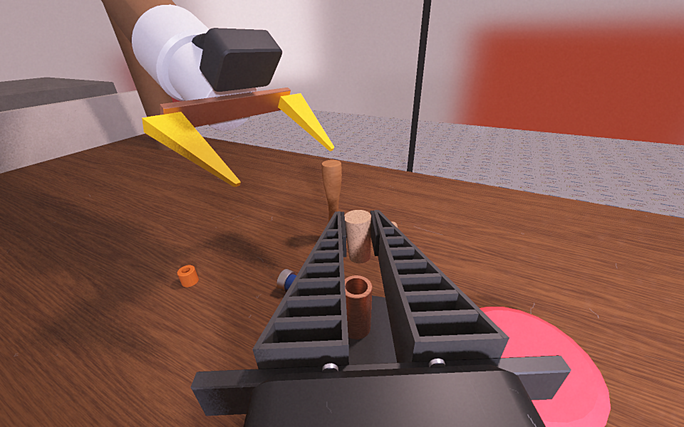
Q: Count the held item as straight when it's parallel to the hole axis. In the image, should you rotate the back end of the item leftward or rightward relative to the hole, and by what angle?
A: Rightward, 3°
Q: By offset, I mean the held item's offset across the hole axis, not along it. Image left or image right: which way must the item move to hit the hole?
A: Image left
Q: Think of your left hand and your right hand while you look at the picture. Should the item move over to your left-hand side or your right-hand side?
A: It should move over to the left-hand side.
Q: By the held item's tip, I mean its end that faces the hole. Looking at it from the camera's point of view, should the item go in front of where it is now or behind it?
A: behind
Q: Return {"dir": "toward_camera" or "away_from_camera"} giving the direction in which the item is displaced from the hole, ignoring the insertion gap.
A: {"dir": "toward_camera"}
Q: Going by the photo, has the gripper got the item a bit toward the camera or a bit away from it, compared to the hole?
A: A bit toward the camera, 4 mm.
